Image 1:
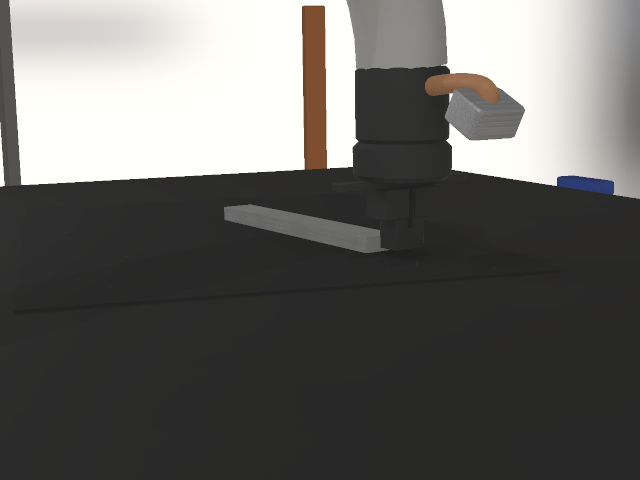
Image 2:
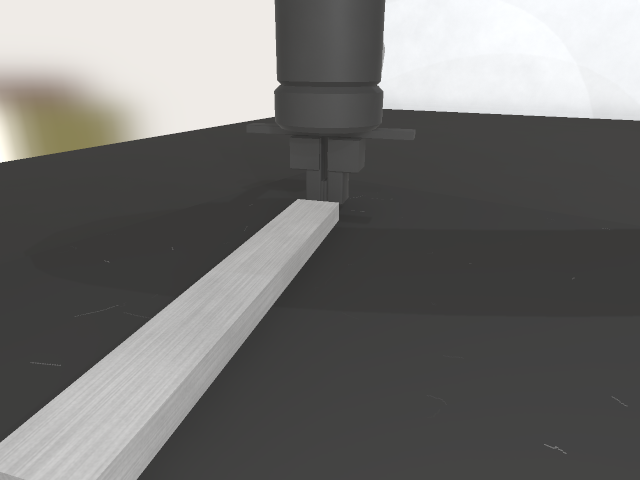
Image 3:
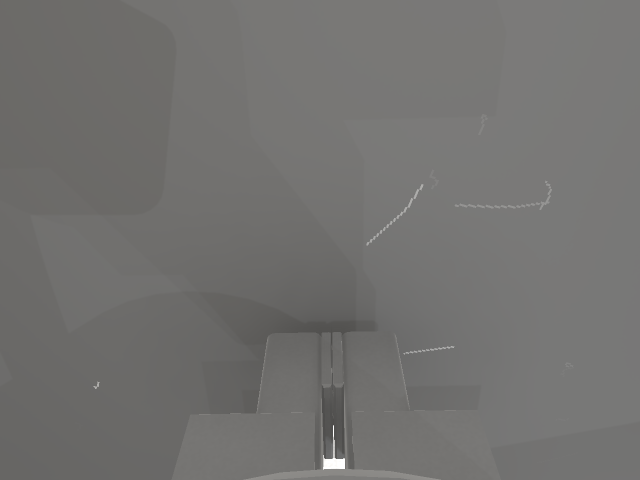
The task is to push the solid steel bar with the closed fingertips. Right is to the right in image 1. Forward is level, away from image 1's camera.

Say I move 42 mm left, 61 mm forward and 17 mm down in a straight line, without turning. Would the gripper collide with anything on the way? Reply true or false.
true
